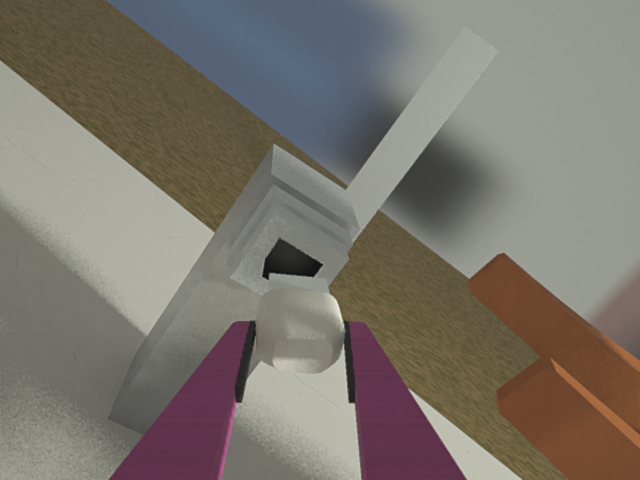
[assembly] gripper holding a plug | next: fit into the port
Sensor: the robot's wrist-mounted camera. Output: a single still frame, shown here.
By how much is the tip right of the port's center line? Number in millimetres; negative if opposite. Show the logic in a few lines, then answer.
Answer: Tip at (294, 296), port at (289, 268)
Gap along the axis ≈ 21.5 mm
Pushed straight in, it lands at (293, 265)
Its miss has a component of 4.1 px right
Scale that way ≈ 2.88 px/mm
Offset = 4.1 / 2.88 = 1.4 mm
Answer: 1.4

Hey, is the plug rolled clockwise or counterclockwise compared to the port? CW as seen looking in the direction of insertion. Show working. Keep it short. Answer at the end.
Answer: Across its tip, its midline runs from (266, 293) to (321, 298)
Matched to the port, that would run from (270, 283) to (317, 308)
So it's rolled about 25° counterclockwise
Answer: counterclockwise

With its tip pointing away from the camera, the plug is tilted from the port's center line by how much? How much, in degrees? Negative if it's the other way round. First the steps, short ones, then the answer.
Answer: If it were straight, the plug would be seen about 29° from end-on
It's seen about 32° from end-on
Its back end leans 32 - 29 = 3° away from the camera, so its tip points towards the camera
Answer: -3
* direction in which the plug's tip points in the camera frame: [-0.12, -0.43, 0.90]
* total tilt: 4 degrees
